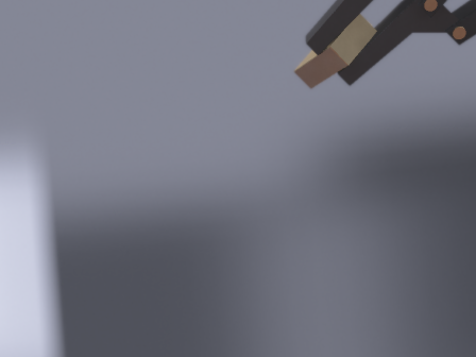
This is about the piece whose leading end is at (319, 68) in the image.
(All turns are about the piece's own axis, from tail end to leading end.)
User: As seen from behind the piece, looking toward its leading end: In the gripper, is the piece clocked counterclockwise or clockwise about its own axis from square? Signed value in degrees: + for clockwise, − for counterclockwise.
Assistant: -1
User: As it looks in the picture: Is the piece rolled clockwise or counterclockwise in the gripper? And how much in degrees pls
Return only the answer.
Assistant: 1° clockwise
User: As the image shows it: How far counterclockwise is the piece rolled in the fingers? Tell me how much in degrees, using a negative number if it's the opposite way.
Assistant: -1
